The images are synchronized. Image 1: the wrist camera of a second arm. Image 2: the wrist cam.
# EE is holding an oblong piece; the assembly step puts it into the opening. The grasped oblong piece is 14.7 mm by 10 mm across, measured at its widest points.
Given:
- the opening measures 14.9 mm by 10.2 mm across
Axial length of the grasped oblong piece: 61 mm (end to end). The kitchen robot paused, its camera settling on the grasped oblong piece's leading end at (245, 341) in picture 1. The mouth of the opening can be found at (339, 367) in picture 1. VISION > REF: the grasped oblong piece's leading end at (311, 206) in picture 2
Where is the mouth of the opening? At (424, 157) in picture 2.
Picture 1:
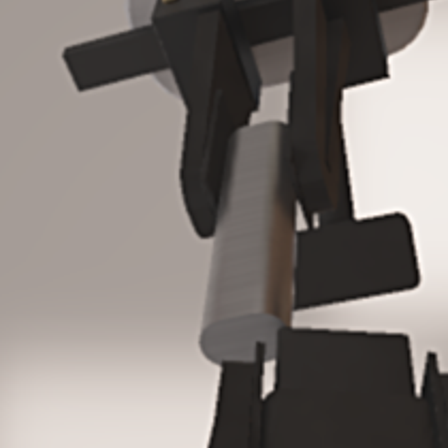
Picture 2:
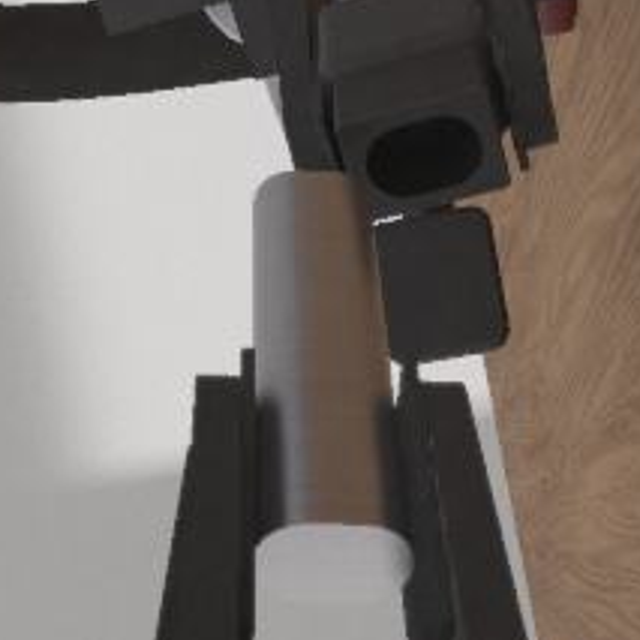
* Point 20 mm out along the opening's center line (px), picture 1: (337, 292)
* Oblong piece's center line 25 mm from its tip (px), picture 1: (253, 248)
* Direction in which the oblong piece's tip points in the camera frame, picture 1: [-0.01, 0.66, -0.75]
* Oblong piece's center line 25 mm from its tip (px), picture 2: (318, 327)
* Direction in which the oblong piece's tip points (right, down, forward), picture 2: [-0.01, -0.62, 0.78]
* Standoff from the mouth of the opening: 6.3 mm
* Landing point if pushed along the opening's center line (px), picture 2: (311, 181)
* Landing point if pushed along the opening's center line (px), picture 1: (243, 366)

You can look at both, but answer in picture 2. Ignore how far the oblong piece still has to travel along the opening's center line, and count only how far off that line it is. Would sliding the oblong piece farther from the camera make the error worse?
Yes

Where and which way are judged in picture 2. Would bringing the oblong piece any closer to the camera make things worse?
No

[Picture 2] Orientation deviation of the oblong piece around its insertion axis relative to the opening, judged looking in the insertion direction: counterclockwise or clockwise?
clockwise

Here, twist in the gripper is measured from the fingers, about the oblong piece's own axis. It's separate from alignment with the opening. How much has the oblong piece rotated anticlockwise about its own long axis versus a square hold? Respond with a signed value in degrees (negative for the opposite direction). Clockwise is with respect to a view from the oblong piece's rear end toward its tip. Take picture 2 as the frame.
0.0

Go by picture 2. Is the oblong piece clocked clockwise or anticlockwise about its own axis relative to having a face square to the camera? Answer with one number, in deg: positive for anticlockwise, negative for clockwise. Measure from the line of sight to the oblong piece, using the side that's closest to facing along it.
-6.6

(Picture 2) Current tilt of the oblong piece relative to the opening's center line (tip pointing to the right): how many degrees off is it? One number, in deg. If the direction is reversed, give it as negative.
-0.9
